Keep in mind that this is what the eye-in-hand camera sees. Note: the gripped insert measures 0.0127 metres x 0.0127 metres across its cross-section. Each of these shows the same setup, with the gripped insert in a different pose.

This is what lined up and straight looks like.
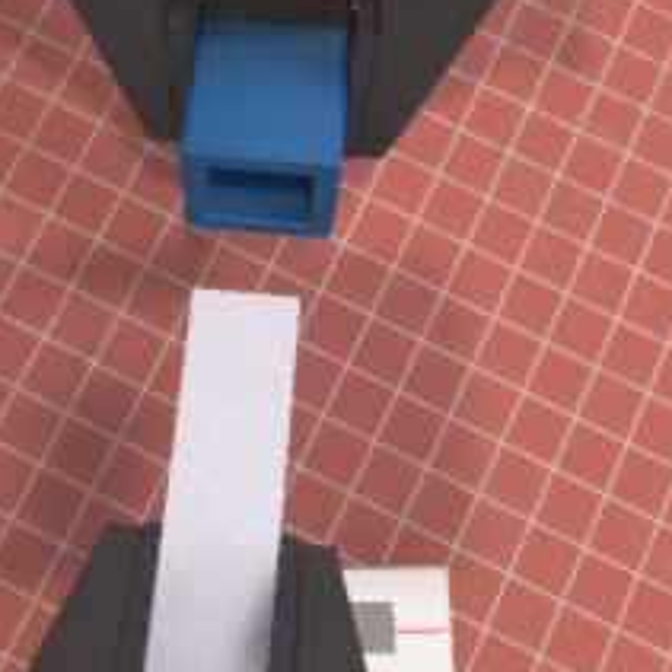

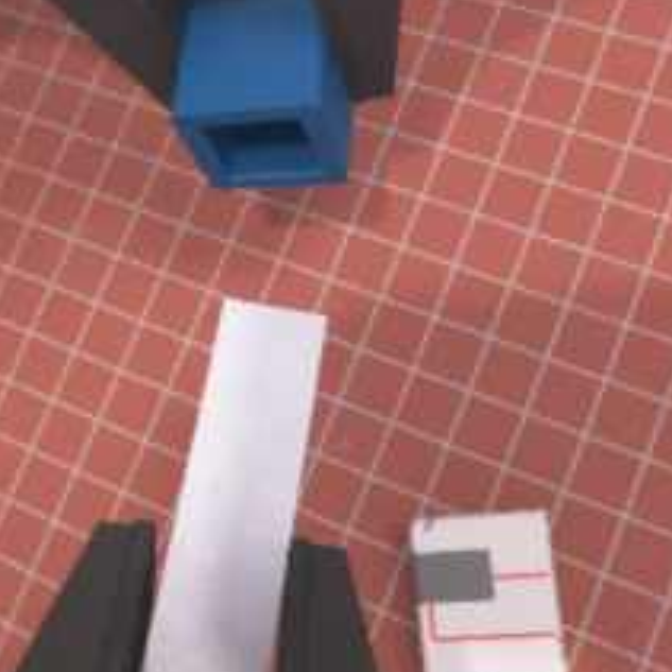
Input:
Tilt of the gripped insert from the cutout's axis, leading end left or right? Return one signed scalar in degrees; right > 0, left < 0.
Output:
4.9
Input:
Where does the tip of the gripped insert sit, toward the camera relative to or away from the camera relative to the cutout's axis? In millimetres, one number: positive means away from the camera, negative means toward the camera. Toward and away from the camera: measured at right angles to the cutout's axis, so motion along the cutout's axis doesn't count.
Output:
2.6
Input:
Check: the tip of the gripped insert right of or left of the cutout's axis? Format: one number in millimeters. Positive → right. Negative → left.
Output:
3.9
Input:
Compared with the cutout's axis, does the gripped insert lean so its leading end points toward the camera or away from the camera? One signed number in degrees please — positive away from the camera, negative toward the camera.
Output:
9.3
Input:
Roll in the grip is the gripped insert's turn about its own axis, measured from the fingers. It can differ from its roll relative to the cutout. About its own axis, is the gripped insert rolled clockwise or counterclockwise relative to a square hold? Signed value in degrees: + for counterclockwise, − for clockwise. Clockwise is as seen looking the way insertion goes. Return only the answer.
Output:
-0.5
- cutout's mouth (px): [262, 151]
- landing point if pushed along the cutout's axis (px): [289, 163]

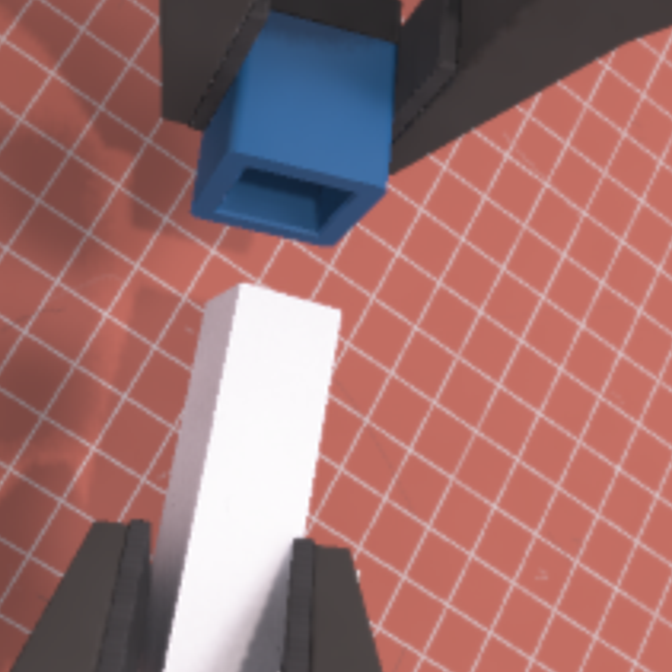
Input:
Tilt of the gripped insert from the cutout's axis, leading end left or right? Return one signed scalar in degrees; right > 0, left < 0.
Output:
3.7
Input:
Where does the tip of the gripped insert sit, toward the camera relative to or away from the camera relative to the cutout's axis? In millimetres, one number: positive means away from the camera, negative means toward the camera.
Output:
0.2
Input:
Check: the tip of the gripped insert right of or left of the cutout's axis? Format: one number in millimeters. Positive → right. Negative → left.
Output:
0.0
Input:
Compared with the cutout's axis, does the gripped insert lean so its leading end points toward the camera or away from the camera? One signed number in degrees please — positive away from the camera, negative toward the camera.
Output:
-5.6
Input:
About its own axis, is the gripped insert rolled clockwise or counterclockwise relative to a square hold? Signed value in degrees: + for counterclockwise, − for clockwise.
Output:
-21.5
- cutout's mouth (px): [283, 203]
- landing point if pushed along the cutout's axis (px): [283, 204]

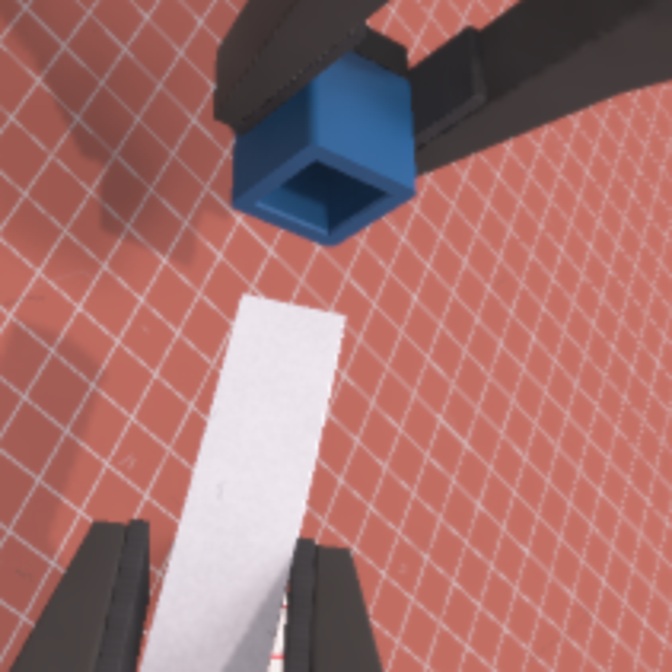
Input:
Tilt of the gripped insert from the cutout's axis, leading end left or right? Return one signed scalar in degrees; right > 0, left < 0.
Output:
12.0
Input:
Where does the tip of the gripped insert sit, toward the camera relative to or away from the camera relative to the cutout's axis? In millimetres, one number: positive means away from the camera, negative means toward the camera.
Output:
-12.1
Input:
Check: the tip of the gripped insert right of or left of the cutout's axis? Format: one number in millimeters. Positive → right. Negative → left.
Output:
-4.2
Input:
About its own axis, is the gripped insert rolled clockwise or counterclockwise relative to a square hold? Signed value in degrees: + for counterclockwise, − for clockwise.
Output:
0.2
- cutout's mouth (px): [322, 199]
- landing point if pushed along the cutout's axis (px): [292, 151]

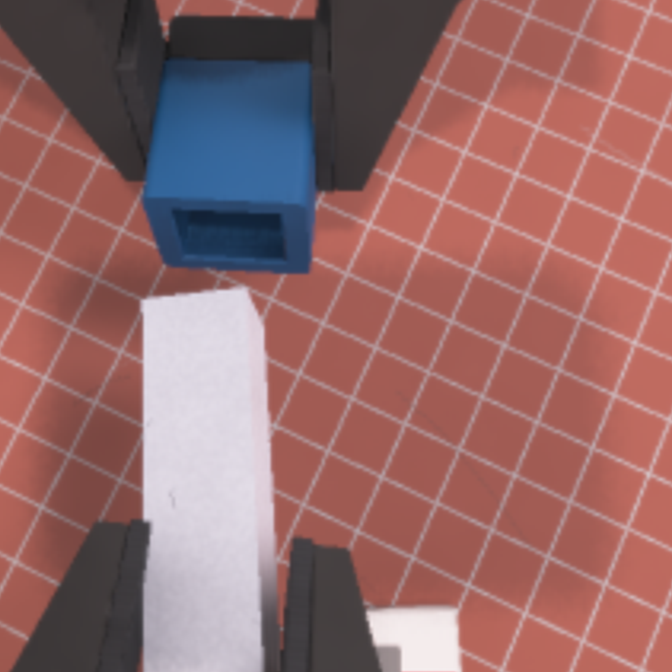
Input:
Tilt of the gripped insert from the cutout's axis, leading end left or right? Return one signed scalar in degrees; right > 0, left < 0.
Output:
-8.0
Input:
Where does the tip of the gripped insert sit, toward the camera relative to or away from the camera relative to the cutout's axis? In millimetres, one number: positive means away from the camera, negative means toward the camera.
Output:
1.2
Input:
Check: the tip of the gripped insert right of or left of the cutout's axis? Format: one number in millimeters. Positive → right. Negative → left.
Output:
-2.0
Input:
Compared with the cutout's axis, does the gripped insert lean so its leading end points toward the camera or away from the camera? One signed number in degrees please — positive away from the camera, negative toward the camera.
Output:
1.4
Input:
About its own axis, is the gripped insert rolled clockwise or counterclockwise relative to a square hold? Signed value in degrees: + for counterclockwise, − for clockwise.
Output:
10.9
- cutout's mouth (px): [229, 237]
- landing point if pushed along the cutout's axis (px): [214, 239]

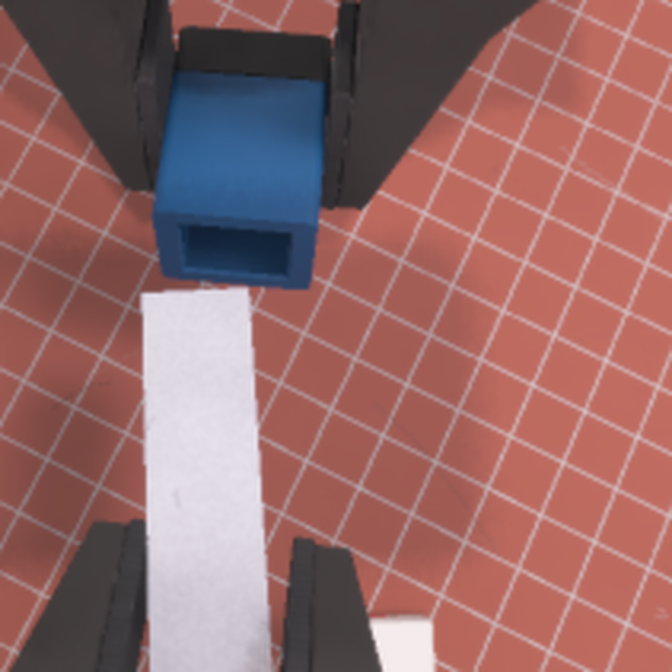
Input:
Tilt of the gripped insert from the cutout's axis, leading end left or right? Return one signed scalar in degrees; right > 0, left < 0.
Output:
-8.9
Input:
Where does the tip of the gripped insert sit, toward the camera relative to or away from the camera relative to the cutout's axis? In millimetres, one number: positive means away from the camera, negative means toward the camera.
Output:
-0.3
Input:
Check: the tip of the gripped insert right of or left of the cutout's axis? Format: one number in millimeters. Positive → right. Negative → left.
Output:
-3.8
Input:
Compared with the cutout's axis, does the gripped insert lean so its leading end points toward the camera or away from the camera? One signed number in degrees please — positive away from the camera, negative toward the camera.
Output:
-0.1
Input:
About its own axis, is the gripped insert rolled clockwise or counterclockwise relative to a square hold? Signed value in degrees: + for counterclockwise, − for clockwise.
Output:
-0.1
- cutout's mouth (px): [234, 253]
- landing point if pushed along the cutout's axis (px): [205, 248]

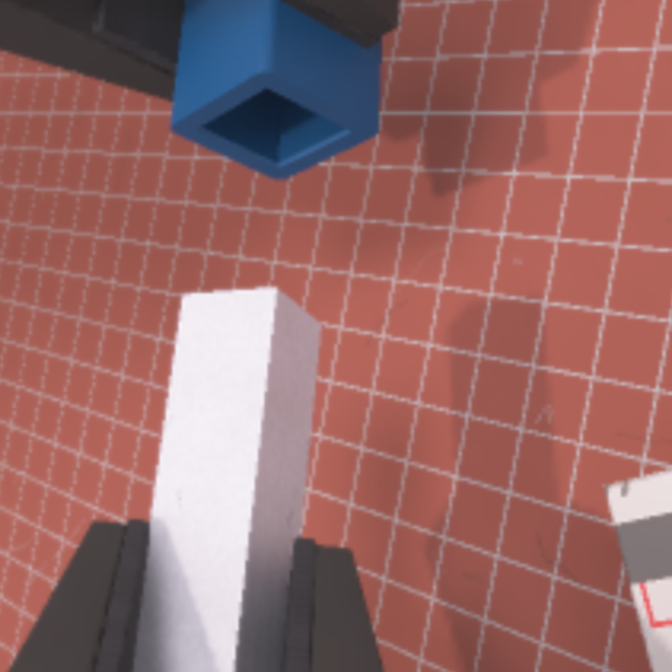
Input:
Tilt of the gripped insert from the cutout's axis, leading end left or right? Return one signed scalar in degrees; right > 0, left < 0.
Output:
2.1
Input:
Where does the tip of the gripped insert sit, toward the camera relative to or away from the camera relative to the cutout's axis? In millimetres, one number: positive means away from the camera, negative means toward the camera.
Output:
1.5
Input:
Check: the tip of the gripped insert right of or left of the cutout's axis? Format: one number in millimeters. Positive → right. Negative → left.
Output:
-0.7
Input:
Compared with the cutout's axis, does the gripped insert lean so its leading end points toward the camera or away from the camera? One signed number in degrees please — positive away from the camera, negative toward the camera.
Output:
-2.0
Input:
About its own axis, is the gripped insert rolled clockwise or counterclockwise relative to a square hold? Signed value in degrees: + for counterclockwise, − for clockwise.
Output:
27.3
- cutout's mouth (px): [272, 130]
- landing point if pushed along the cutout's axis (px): [267, 136]
